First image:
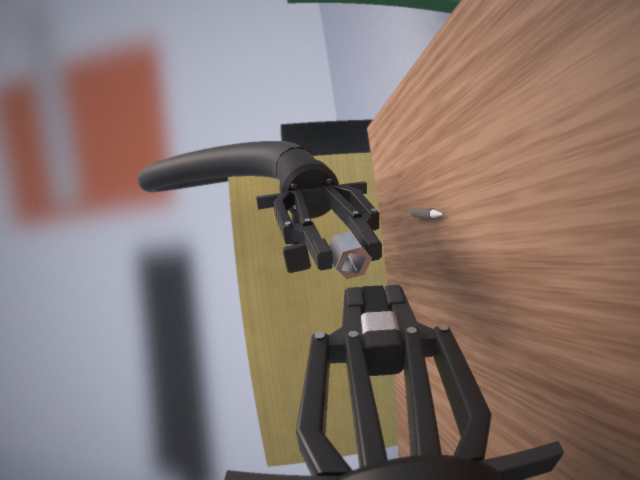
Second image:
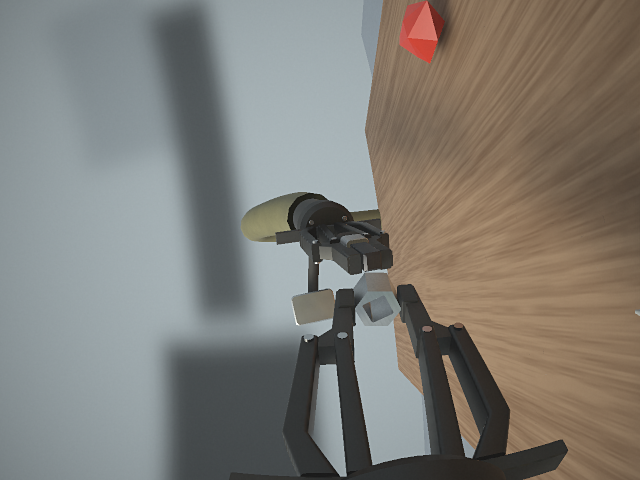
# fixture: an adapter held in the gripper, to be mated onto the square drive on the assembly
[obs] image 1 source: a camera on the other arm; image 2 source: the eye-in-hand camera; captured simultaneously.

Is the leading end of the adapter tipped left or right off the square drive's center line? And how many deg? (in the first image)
14° right
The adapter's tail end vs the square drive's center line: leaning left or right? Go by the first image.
Left
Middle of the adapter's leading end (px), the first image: (353,263)
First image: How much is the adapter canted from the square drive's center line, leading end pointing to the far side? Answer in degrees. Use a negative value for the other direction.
10
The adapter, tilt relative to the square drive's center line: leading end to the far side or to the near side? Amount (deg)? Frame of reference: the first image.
10° to the far side
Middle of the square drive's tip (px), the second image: (373,262)
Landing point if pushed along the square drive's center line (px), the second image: (360,276)
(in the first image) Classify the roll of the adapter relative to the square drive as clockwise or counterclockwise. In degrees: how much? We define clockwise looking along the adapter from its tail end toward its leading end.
25° counterclockwise
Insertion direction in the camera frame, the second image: [-0.19, -0.20, 0.96]
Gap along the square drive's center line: 25 mm
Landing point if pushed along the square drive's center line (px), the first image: (355,282)
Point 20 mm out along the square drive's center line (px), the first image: (369,278)
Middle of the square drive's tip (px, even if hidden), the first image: (372,293)
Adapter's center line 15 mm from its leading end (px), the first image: (347,252)
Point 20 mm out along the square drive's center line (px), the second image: (385,270)
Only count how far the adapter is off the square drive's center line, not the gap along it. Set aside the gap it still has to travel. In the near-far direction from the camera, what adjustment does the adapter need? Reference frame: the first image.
Move it farther from the camera.
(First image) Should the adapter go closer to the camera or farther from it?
Farther
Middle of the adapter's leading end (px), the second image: (374,289)
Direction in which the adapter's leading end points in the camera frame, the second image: [0.06, -0.36, 0.93]
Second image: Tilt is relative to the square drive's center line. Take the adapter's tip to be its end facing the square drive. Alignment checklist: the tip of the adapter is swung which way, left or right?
right
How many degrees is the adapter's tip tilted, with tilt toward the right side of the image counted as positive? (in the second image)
14°
